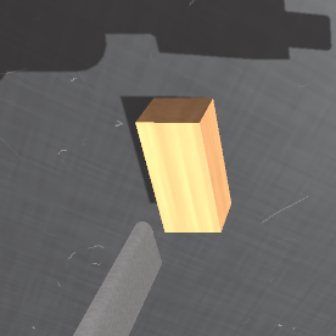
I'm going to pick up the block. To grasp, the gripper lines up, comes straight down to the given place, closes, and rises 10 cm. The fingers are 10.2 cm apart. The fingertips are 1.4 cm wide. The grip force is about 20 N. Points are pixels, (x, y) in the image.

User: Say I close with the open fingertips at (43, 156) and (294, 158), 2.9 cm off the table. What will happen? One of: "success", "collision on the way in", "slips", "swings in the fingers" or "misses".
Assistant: misses
